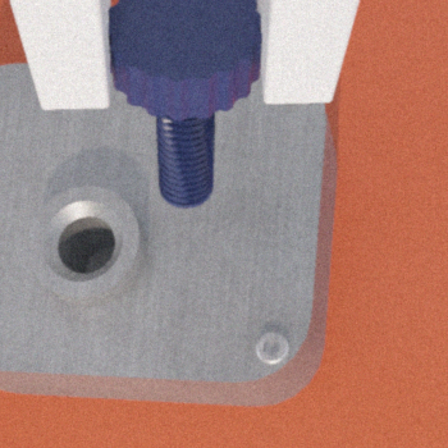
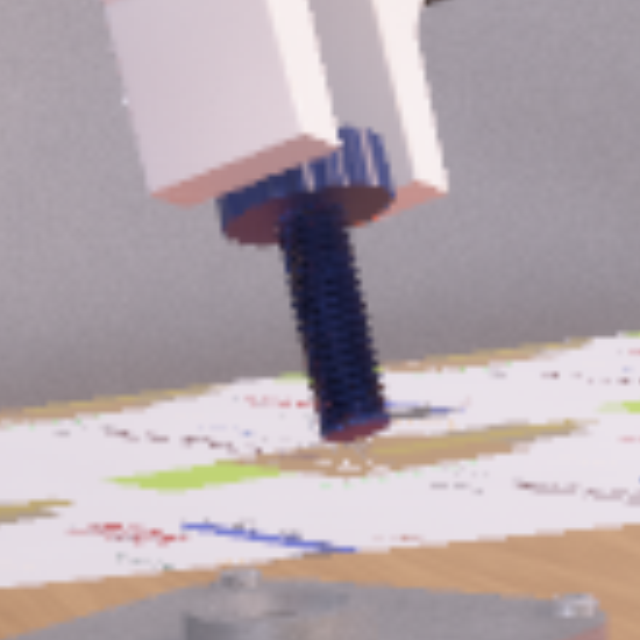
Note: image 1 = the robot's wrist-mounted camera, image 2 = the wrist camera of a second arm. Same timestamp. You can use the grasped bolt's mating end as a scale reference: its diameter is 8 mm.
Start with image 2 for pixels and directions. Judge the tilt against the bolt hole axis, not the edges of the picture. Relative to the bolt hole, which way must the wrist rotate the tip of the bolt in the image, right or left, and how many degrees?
Left, 10 degrees
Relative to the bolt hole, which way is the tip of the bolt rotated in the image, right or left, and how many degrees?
Right, 10 degrees
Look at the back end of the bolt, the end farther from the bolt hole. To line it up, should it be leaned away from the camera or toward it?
Toward it
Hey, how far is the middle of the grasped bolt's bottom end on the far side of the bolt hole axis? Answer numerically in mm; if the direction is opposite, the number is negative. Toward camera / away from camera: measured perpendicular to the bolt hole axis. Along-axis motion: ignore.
18.1
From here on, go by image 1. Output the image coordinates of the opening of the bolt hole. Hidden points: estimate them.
[82, 241]
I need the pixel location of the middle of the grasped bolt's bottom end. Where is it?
[186, 188]
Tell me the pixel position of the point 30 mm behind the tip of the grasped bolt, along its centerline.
[184, 26]
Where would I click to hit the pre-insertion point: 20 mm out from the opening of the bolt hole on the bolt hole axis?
[40, 195]
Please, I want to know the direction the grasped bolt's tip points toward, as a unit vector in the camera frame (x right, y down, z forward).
[0.02, 0.50, 0.87]
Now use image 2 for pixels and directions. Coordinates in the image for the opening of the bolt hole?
[280, 602]
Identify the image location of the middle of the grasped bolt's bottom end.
[356, 432]
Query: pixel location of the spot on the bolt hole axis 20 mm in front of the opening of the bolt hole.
[274, 391]
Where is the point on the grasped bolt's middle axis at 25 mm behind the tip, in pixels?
[307, 207]
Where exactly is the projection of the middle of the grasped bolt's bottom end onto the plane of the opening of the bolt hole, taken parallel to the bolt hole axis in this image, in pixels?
[360, 565]
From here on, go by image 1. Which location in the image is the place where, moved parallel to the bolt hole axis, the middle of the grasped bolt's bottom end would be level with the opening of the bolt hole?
[204, 220]
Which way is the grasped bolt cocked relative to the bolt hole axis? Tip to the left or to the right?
left
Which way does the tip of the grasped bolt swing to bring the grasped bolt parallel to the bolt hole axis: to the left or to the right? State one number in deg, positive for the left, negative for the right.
-11
